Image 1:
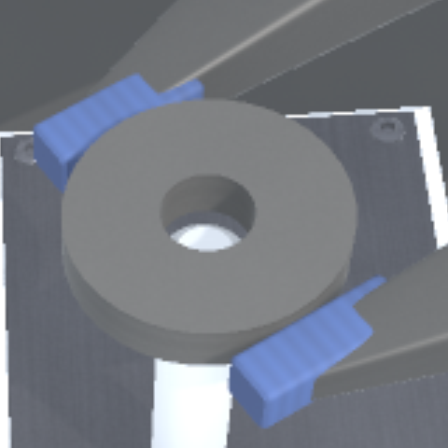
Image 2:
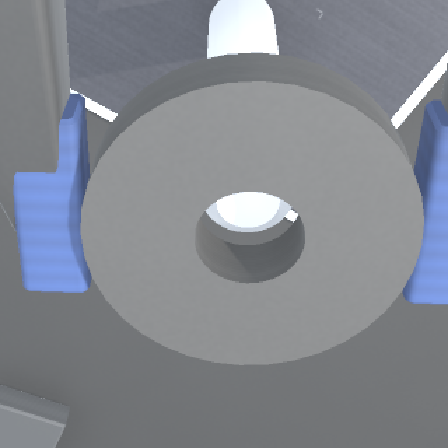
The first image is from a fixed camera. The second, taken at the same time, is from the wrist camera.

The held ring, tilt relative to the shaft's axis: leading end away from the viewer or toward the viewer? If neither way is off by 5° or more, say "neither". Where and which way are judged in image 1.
neither
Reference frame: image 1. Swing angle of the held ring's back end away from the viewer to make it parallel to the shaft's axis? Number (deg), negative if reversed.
0
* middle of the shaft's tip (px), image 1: (204,249)
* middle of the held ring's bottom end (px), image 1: (205,247)
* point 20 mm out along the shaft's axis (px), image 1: (213,148)
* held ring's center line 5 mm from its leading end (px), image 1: (206,224)
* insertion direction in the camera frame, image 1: [0.09, 0.48, 0.88]
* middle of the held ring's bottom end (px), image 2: (248,202)
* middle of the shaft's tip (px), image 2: (248,201)
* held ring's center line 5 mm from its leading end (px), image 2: (249,226)
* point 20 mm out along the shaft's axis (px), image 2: (251,308)
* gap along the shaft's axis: 0.0 cm
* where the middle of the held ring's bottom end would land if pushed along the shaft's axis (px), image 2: (248,201)
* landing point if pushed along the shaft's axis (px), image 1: (204,249)
